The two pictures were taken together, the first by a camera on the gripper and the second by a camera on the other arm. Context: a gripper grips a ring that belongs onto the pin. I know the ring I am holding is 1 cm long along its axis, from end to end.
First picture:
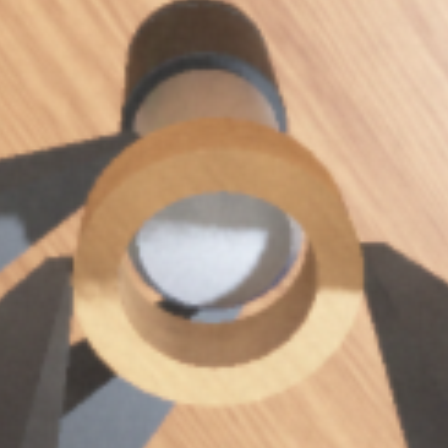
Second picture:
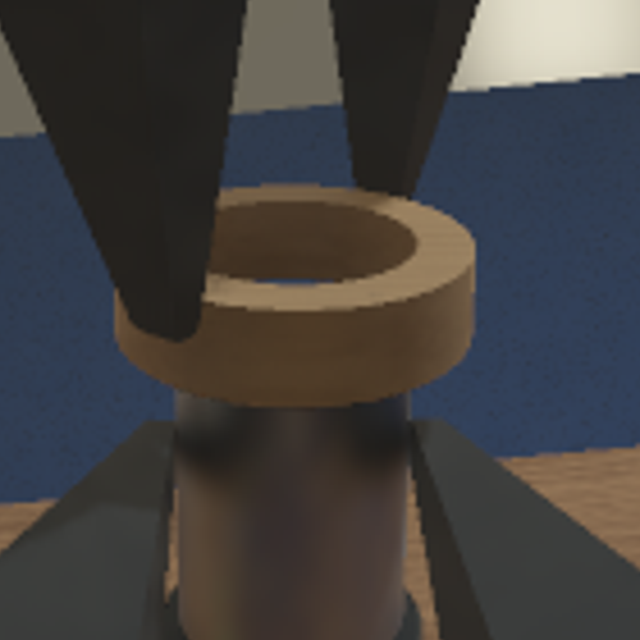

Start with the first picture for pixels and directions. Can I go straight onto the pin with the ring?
Yes. It's lined up and straight, so push it straight on.
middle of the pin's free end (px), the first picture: x=215, y=239
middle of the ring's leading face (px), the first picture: x=214, y=241
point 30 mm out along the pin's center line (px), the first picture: x=229, y=387
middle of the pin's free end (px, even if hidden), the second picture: x=293, y=327
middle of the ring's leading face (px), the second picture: x=293, y=324
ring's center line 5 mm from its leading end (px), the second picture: x=294, y=280
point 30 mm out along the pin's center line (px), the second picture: x=296, y=55
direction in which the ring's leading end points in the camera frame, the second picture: [-0.01, 0.98, 0.20]
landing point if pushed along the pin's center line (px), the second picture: x=293, y=328
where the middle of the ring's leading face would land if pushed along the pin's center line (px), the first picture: x=214, y=240
